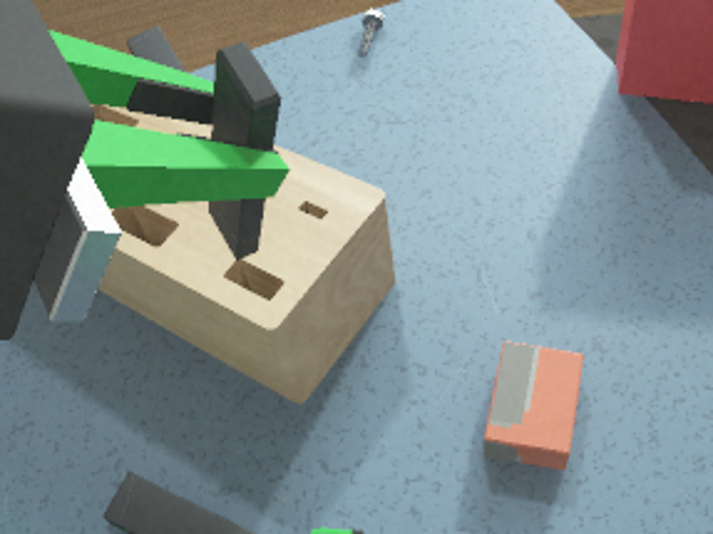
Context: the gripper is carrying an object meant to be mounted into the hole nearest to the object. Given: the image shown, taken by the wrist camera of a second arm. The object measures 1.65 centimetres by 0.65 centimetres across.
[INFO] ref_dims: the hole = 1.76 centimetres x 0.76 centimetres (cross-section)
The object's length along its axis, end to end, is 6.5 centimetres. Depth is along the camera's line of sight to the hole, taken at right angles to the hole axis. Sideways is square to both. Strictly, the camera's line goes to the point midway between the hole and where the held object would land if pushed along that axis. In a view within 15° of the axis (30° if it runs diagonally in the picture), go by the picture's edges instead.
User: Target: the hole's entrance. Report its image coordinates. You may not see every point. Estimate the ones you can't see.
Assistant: [253, 279]
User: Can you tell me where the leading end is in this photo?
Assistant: [233, 232]
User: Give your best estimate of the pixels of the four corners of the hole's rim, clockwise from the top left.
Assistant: [238, 257], [286, 281], [269, 301], [221, 276]
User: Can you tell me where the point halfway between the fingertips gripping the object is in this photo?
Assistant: [249, 138]
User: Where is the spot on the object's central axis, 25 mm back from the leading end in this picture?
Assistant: [237, 180]
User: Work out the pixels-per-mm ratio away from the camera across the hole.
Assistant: 2.8
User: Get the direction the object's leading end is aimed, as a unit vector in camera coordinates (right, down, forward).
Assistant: [-0.25, 0.27, 0.93]
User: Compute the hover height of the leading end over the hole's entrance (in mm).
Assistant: 22
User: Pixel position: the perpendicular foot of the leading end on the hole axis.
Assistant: [235, 231]
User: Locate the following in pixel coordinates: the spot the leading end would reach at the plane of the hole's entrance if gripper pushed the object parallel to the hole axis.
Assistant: [251, 280]
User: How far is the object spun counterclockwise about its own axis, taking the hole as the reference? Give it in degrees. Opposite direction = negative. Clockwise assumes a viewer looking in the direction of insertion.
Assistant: -25
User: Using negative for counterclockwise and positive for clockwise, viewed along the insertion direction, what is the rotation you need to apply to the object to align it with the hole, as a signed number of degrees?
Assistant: -25°
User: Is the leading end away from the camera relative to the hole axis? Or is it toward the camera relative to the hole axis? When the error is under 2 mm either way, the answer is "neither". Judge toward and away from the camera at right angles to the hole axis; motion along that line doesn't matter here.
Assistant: neither
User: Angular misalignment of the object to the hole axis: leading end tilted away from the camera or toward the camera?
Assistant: Away
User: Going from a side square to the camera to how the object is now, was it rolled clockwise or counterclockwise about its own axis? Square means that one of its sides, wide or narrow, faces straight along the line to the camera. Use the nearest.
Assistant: Counterclockwise
